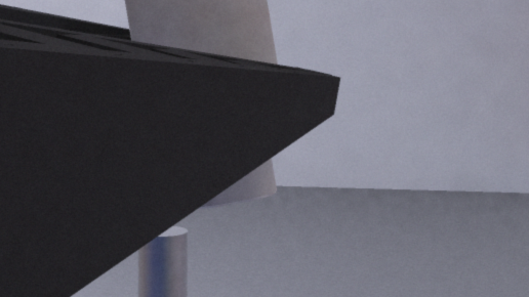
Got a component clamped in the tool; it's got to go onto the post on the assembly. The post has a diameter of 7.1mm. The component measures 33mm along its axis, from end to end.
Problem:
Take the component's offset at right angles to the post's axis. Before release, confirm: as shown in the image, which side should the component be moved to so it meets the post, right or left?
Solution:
Left
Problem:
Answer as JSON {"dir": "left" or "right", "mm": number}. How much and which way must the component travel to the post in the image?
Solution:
{"dir": "left", "mm": 9.1}
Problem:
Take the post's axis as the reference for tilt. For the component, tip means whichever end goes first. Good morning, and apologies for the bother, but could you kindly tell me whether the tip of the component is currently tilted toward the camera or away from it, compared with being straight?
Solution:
Toward
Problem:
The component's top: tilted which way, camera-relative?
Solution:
Away from the camera.
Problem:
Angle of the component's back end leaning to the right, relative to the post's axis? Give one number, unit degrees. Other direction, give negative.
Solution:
-10
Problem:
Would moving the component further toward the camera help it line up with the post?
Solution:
No
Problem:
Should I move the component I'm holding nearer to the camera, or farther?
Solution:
I should move it farther.
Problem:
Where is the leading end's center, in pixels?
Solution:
[229, 200]
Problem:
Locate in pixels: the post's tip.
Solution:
[163, 231]
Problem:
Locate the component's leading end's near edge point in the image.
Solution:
[230, 205]
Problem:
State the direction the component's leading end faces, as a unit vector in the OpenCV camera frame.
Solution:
[0.16, 0.99, -0.01]
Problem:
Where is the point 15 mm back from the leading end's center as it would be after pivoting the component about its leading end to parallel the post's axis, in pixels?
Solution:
[230, 86]
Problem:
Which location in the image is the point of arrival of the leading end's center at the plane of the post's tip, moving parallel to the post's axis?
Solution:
[229, 250]
